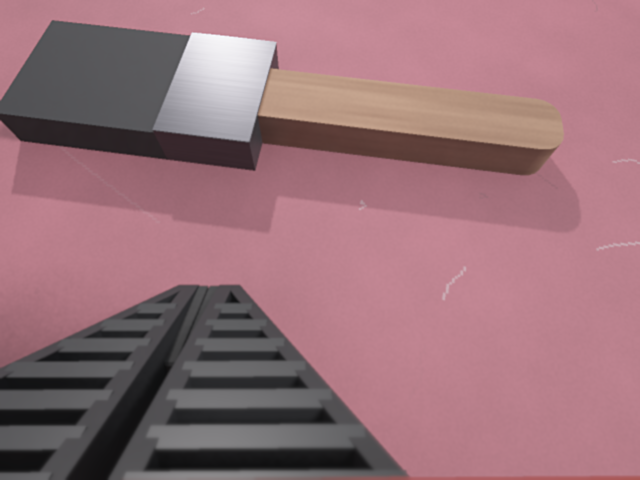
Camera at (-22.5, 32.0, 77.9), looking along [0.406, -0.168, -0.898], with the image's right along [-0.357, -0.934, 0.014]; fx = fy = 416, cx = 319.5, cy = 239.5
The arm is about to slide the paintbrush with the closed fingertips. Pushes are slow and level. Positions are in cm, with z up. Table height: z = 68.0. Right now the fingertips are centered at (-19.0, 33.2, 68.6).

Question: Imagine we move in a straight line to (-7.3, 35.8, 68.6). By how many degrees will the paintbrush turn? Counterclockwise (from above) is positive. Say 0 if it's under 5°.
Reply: -26
